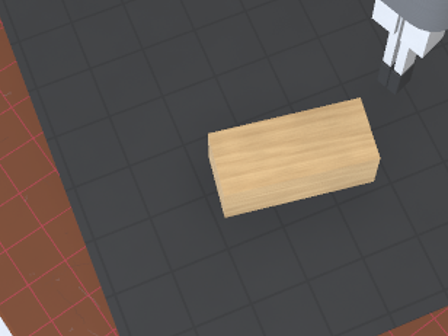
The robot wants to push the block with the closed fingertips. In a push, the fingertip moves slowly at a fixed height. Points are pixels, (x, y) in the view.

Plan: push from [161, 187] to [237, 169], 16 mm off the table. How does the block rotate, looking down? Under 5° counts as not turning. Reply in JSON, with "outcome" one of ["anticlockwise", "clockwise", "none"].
{"outcome": "none"}
